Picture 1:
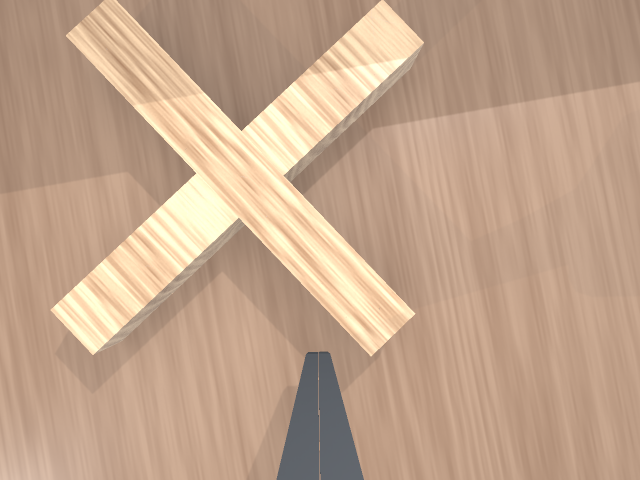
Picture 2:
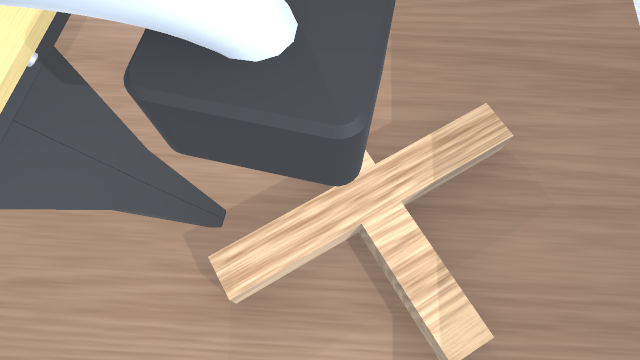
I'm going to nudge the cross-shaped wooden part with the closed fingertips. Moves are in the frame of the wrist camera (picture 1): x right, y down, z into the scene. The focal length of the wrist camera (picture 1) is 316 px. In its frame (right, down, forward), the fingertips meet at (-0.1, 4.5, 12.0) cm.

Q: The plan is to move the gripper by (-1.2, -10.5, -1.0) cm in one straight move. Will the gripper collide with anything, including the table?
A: Yes.

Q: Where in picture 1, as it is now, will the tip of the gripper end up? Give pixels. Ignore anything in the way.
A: (283, 68)

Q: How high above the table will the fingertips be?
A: 2.4 cm
